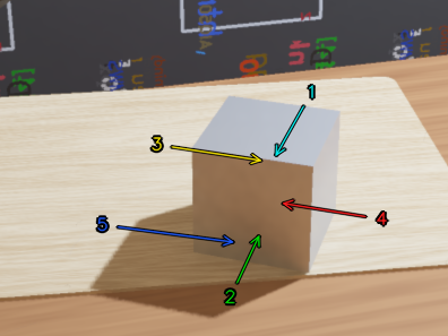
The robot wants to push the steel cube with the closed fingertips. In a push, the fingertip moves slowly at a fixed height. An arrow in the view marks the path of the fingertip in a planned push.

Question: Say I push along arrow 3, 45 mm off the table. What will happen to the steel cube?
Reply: It slides, and turns counterclockwise by about 25° (seen from above).
